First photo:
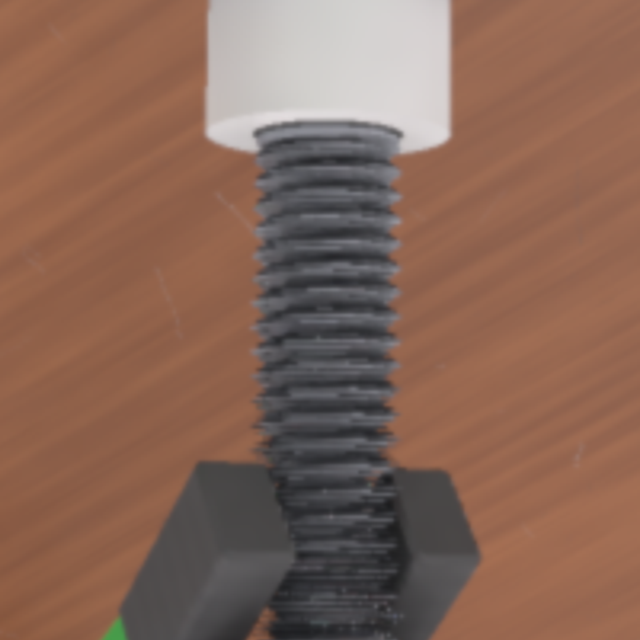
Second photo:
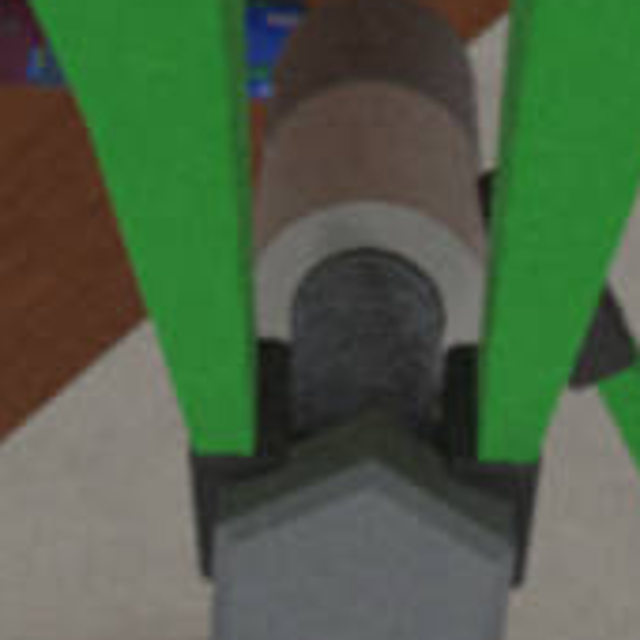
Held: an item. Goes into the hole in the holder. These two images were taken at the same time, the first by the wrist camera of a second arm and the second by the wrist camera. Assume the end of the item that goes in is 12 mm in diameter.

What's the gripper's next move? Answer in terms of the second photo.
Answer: It's lined up and straight, so slide it straight in.
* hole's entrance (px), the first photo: x=328, y=134
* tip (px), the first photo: x=328, y=136
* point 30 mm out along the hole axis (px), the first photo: x=324, y=515
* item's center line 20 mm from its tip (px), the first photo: x=325, y=387
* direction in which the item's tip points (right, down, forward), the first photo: [0.00, -0.97, 0.24]
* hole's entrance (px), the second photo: x=367, y=320
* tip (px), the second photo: x=367, y=321
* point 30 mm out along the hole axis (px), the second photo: x=362, y=489
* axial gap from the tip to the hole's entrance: 0.2 mm
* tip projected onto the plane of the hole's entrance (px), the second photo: x=367, y=320
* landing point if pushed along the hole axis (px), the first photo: x=328, y=134
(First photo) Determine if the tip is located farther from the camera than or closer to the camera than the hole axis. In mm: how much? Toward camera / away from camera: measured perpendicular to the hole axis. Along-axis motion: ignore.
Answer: 0.0 mm
